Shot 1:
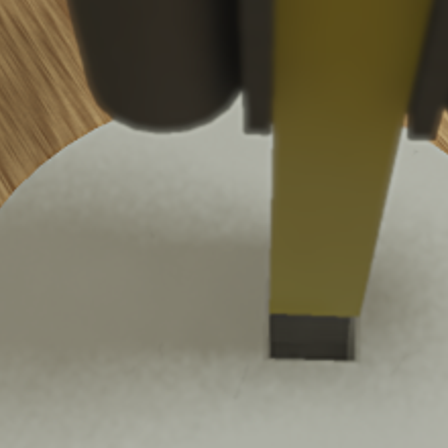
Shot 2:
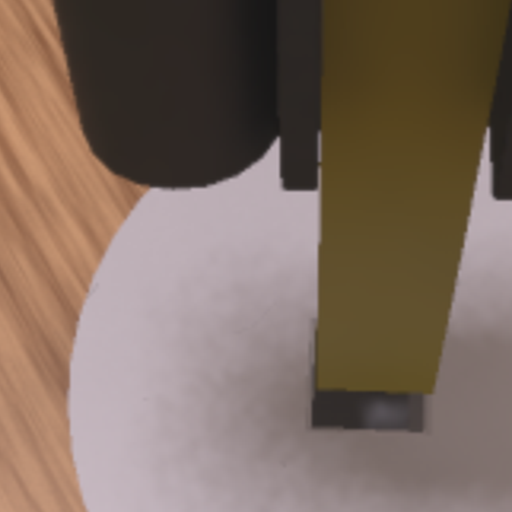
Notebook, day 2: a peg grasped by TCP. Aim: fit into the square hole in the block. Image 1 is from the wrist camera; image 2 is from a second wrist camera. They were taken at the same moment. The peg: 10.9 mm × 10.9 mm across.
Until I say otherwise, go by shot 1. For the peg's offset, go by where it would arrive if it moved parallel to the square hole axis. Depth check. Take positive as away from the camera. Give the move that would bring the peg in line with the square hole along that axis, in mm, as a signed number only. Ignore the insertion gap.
-0.7
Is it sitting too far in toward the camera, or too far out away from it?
Too far out away from it
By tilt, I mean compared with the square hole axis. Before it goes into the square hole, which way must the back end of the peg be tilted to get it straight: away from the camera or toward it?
The back end must be tilted 3.9° away from the camera.
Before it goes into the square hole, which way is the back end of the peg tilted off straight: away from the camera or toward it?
The back end is tilted 3.9° toward the camera.
